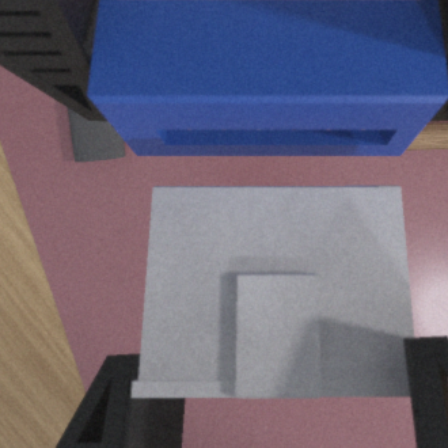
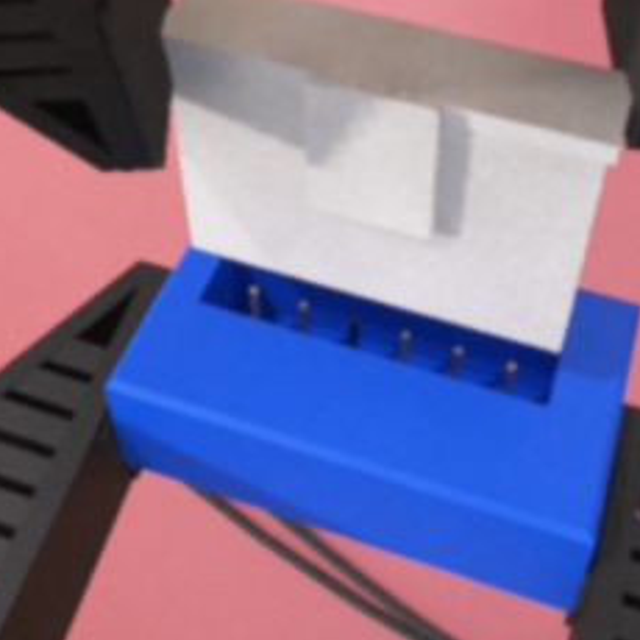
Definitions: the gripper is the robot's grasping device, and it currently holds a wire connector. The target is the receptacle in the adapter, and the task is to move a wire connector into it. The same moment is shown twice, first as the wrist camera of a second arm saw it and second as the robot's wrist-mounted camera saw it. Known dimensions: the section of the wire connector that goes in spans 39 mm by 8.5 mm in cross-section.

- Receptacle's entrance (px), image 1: (276, 137)
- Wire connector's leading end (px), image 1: (276, 191)
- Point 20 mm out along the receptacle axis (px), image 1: (277, 258)
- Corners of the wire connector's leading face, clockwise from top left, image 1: (152, 185), (400, 185), (389, 196), (162, 196)
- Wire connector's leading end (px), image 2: (383, 267)
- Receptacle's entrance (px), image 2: (380, 319)
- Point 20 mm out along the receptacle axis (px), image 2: (385, 199)
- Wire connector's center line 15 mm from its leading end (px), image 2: (387, 169)
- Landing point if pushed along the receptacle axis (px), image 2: (380, 319)
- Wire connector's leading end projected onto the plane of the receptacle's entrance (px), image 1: (276, 137)

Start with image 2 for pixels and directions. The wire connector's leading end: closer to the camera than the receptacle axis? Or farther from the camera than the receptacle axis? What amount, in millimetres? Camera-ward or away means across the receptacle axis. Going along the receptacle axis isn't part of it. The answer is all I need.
0 mm

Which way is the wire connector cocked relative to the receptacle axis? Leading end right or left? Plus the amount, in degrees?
0°

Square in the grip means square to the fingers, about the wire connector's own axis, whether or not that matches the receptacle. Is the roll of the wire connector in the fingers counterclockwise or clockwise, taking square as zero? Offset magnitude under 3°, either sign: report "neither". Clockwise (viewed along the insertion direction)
Clockwise
